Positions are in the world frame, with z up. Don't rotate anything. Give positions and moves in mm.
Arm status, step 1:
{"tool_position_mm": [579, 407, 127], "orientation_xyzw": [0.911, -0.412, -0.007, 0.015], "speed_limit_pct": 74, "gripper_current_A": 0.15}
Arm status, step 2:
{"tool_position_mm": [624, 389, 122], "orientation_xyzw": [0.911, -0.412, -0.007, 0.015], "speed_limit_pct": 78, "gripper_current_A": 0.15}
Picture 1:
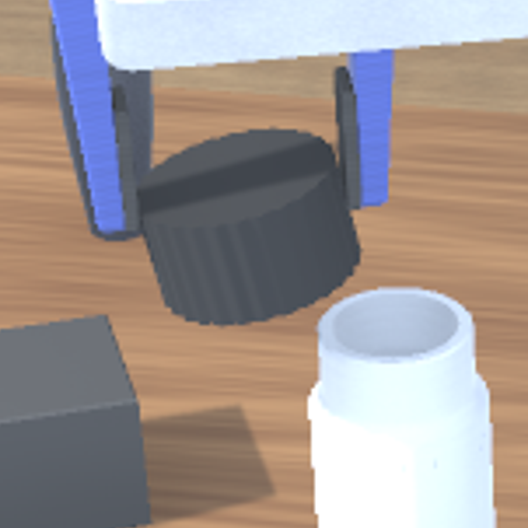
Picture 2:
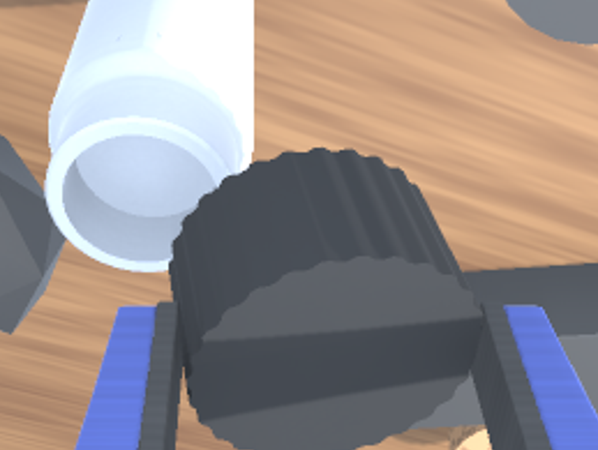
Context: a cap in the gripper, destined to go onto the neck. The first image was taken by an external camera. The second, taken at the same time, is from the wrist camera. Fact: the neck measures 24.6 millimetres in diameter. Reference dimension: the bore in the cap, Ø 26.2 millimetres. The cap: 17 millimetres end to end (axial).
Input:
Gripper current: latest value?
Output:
0.15 A

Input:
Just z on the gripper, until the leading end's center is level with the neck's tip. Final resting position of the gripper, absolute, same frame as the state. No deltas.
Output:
[624, 389, 110]

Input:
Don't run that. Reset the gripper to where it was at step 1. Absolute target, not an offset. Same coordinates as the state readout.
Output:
[579, 407, 127]
